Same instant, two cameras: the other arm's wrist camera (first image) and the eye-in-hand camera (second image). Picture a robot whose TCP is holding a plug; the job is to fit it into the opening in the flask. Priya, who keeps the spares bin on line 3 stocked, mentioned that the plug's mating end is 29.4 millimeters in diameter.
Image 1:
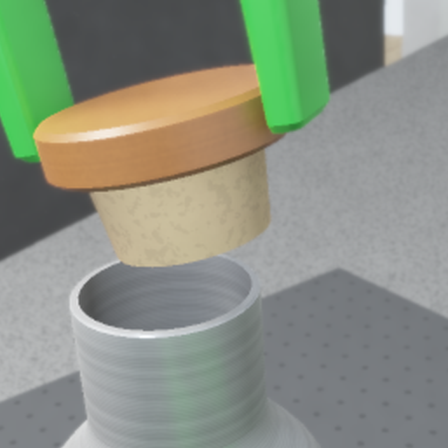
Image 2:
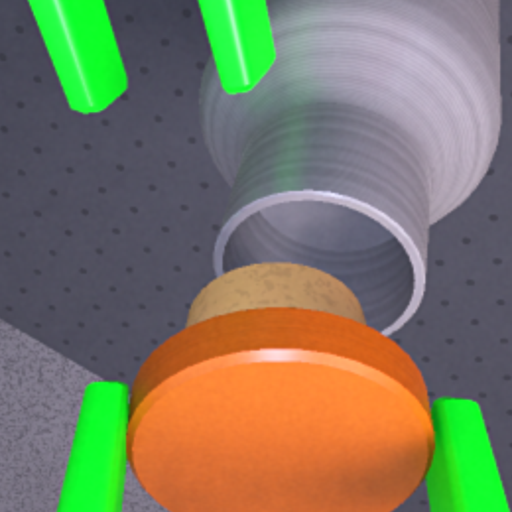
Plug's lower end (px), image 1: (193, 235)

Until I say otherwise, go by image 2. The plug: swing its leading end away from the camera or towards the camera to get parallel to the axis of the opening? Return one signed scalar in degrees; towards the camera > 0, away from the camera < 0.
0
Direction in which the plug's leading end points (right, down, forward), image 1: [0.22, 0.91, 0.35]
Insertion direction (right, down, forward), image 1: [0.06, 0.90, 0.43]
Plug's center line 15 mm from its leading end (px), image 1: (172, 149)

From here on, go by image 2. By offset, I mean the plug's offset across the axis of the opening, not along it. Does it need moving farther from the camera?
No.

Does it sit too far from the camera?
Yes.
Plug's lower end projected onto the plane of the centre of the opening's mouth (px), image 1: (198, 283)
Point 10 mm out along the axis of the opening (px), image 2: (308, 321)
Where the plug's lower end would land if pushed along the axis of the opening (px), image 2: (284, 284)

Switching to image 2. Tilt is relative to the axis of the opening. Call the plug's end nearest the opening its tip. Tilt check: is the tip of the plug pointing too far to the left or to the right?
left

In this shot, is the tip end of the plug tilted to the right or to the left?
It's tilted to the left.
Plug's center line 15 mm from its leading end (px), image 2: (277, 406)
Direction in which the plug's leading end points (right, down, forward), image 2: [0.03, -0.62, 0.79]
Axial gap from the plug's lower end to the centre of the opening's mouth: 0.0092 m
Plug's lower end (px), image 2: (275, 326)
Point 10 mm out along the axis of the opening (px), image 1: (159, 234)
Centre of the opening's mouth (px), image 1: (165, 288)
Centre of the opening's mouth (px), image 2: (316, 275)

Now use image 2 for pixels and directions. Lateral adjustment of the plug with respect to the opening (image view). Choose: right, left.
Right

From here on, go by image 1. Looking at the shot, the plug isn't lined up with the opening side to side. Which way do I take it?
Left

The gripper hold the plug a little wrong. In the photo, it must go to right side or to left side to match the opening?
Left side
